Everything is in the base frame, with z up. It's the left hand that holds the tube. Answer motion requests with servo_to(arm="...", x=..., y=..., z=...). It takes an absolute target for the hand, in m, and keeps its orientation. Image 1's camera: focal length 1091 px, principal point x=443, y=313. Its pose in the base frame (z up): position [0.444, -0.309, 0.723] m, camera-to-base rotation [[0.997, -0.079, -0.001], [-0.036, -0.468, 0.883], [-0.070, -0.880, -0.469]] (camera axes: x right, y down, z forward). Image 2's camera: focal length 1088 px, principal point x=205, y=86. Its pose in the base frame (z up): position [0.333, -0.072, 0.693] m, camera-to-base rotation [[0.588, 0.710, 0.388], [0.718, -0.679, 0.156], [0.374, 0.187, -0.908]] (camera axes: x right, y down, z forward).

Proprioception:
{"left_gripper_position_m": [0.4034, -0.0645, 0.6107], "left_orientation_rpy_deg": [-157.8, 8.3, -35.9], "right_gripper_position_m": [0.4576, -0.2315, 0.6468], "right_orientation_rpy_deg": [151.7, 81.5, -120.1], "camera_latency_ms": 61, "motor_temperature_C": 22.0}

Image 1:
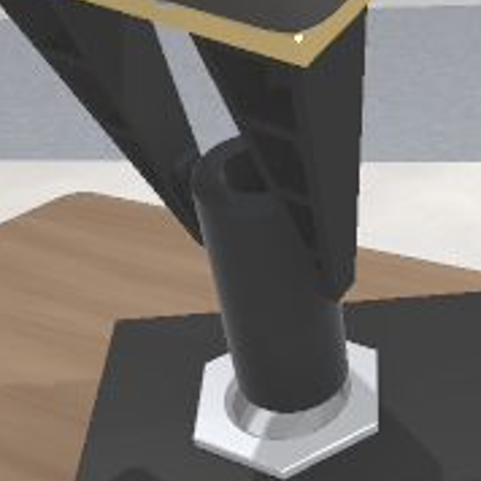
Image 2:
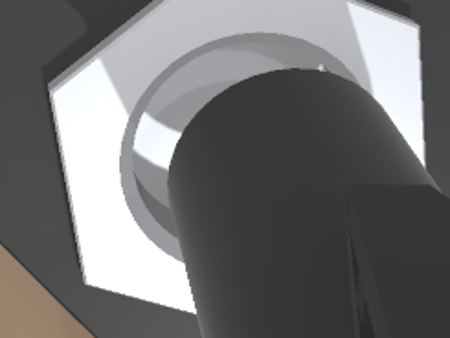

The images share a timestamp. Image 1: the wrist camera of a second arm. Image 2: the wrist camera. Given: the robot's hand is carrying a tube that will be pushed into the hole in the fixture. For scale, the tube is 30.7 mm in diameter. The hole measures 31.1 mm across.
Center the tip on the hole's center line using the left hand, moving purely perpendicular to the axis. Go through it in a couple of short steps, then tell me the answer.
Now at [0.4034, -0.0645, 0.6107]
Move by [-0.0021, -0.0024, -0.0006]
x: 0.4034 - 0.0021 = 0.4013
y: -0.0645 - 0.0024 = -0.0669
z: 0.6107 - 0.0006 = 0.6101
Final answer: servo_to(arm="left", x=0.4013, y=-0.0669, z=0.6101)
